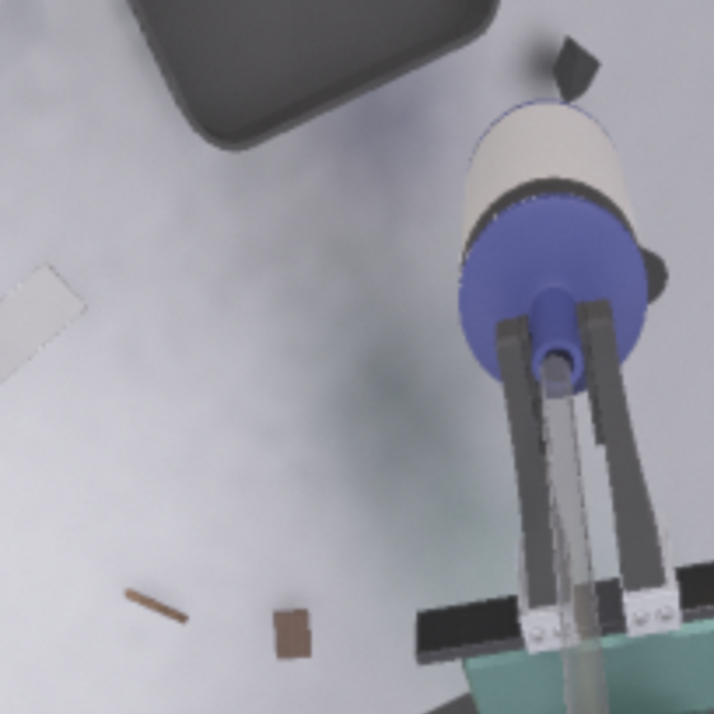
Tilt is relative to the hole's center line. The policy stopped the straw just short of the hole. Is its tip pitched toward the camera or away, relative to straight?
Its tip is pitched toward the camera.
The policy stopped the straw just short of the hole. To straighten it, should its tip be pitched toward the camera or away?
Its tip should be pitched away from the camera.
